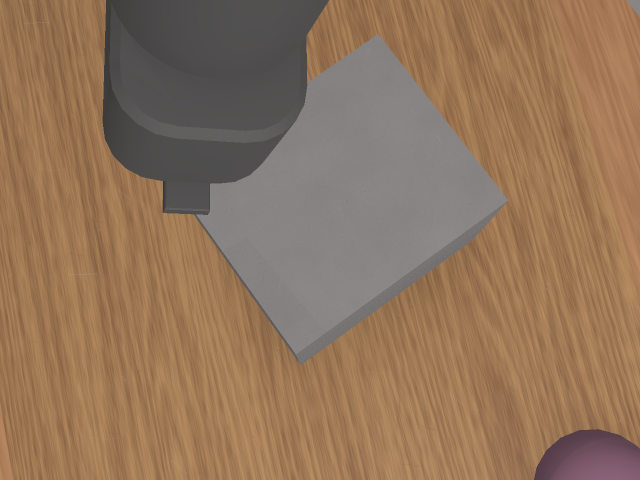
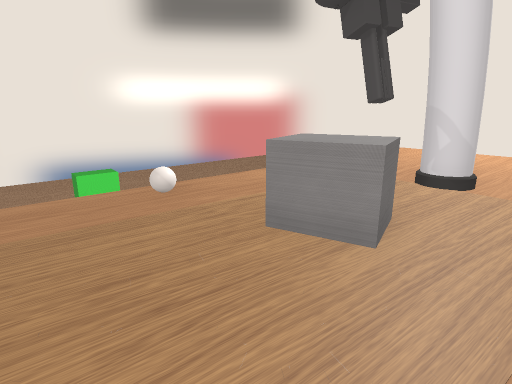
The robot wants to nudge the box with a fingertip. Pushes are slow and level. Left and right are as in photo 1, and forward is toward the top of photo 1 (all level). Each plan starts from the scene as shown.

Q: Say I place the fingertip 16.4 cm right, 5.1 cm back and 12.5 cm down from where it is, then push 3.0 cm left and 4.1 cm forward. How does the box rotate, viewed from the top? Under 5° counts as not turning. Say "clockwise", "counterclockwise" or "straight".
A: counterclockwise

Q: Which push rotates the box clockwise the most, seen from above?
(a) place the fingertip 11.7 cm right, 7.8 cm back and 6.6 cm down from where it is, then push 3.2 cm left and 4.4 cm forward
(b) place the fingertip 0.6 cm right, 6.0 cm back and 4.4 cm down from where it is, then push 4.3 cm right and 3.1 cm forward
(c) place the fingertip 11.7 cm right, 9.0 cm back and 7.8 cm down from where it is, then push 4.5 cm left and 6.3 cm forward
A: (c)
